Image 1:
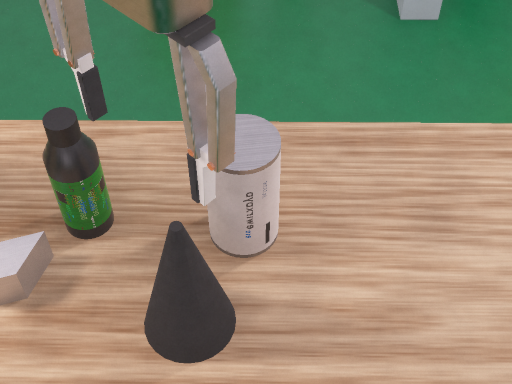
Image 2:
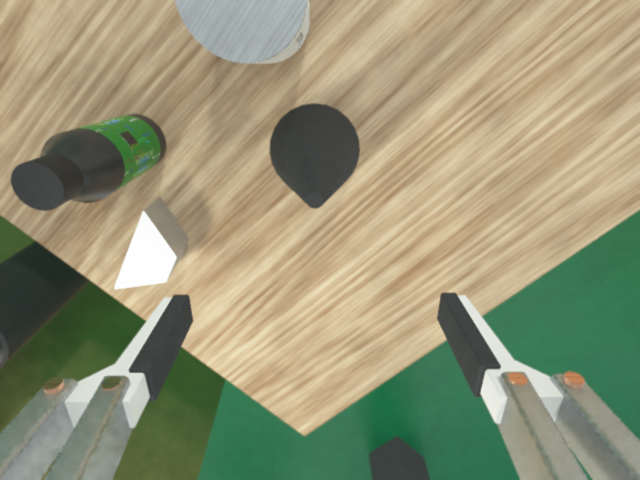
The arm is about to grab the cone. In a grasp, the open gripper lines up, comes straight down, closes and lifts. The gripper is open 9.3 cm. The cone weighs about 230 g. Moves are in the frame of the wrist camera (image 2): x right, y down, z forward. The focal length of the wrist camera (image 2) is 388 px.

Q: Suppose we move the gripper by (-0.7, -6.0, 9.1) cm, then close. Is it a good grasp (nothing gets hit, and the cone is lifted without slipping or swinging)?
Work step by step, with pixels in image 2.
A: Open fingertips: (230, 183) and (382, 182)
Their height above the table: 11.5 cm
Way in: clear.
The fingers overlap it by 2.2 cm from their tips.
Width at the pads: 2.1 cm
Once gripped, the pads press on it about 15° from head-on.
Weight: about 230 g
Center of mass: (314, 160), 0.4 cm horizontally from the middle of where it's gripped
The pads can hold that.
Answer: Yes.

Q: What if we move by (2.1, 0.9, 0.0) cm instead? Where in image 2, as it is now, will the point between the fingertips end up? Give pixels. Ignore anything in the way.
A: (371, 330)

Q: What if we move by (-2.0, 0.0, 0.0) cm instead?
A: (263, 307)

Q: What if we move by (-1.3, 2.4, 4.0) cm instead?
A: (290, 342)

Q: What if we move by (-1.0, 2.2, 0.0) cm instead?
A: (289, 365)
